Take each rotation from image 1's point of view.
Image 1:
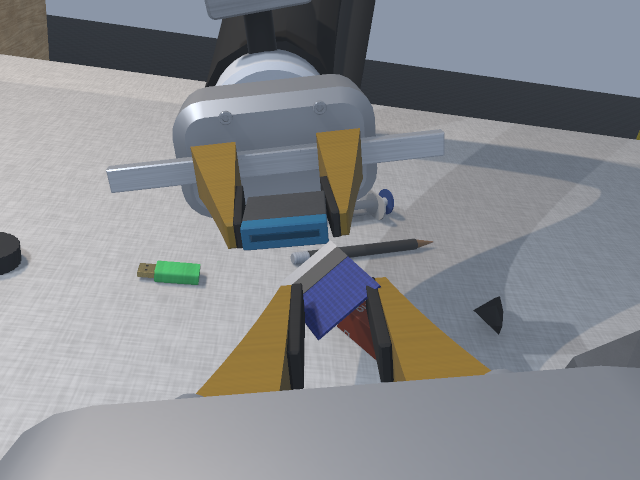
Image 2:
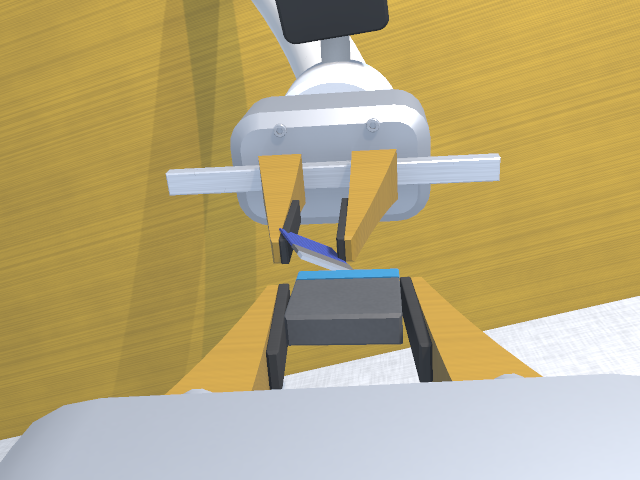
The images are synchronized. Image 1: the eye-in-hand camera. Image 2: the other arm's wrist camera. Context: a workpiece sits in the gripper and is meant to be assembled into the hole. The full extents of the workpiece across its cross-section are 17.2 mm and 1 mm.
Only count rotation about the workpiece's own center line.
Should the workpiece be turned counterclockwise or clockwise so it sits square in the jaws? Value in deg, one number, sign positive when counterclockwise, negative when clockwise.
-29

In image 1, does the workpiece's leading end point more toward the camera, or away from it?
Away

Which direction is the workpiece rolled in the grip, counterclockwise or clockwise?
Counterclockwise
